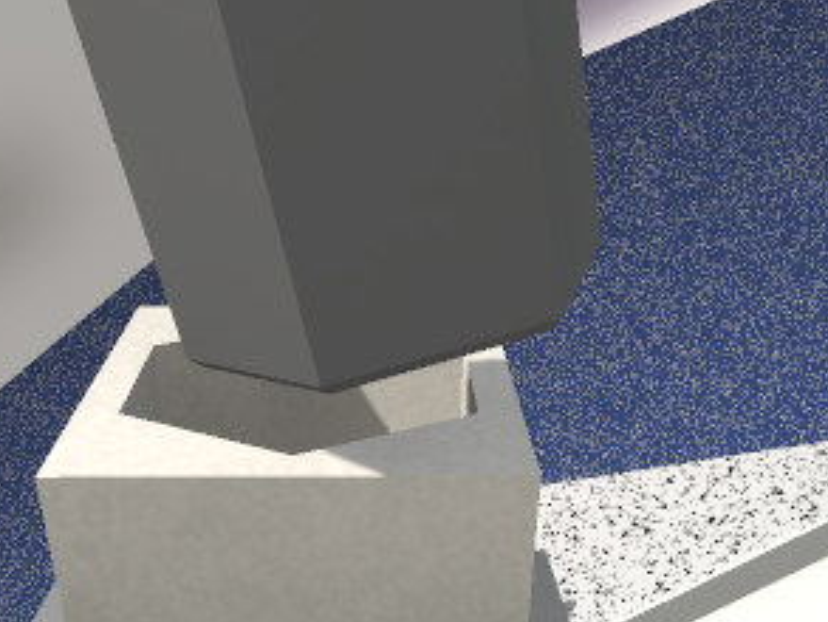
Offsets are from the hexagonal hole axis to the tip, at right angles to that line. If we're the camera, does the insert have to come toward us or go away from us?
away from us
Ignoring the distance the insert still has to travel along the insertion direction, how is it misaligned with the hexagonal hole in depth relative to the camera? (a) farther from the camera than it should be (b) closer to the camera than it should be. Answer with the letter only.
b
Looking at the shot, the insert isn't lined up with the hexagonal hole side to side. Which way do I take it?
Left
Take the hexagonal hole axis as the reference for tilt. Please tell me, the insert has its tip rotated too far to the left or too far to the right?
Too far to the right.
